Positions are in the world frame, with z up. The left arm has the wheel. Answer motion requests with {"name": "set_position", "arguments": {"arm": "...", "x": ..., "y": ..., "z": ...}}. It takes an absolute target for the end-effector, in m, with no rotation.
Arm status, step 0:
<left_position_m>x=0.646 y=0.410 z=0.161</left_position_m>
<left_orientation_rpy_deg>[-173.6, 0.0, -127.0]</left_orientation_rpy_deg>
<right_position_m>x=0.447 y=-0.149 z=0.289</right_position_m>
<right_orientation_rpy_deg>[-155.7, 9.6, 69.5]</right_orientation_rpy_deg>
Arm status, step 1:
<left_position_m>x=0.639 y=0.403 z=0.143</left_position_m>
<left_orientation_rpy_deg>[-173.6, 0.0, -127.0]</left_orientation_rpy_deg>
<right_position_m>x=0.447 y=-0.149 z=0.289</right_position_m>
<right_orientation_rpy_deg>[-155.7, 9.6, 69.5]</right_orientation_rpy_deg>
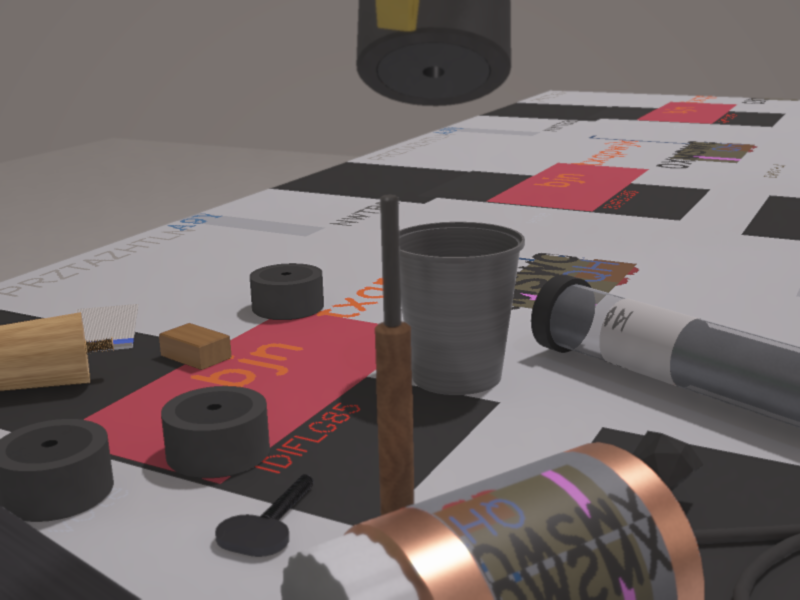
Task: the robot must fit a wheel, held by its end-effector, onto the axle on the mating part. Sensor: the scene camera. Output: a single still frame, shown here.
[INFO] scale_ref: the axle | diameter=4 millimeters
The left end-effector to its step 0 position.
{"name": "set_position", "arguments": {"arm": "left", "x": 0.646, "y": 0.410, "z": 0.161}}
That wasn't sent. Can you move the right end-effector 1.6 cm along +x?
{"name": "set_position", "arguments": {"arm": "right", "x": 0.463, "y": -0.149, "z": 0.289}}
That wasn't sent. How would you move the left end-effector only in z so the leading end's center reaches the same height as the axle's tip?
{"name": "set_position", "arguments": {"arm": "left", "x": 0.639, "y": 0.403, "z": 0.119}}
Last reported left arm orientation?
[-173.6, 0.0, -127.0]
